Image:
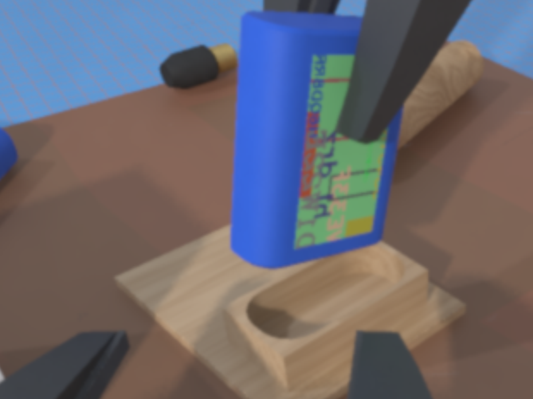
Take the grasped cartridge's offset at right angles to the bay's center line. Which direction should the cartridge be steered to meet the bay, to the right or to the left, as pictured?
It should be steered to the right.
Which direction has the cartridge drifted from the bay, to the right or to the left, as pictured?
It has drifted to the left.
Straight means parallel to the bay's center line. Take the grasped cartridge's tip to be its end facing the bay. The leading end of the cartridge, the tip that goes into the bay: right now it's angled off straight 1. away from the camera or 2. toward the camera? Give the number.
2
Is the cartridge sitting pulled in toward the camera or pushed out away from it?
Pulled in toward the camera, 4.6 mm.
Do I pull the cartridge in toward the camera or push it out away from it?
Push it out away from the camera, 4.6 mm.
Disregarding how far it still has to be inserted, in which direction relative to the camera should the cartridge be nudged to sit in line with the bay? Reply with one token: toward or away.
away
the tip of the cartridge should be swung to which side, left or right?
right
